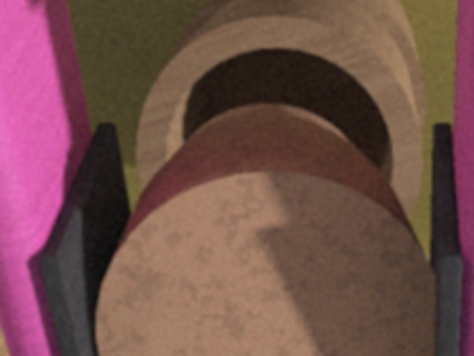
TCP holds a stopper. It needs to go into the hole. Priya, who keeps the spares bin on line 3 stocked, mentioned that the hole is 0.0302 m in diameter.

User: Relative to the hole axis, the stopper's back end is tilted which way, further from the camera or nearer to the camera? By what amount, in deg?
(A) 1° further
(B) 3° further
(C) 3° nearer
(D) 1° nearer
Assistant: B
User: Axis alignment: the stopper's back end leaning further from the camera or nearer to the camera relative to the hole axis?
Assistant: further
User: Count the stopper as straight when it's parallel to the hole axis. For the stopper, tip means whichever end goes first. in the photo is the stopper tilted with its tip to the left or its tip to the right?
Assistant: left
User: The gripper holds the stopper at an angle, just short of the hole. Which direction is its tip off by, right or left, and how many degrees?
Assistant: Left, 6 degrees
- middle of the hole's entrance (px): (280, 162)
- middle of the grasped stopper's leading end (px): (269, 201)
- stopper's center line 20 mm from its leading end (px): (271, 273)
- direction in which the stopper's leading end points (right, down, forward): [-0.11, -0.44, 0.89]
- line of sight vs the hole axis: 16°
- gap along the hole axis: 18.0 mm
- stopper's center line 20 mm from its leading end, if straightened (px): (252, 259)
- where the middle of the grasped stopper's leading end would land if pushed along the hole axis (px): (280, 161)
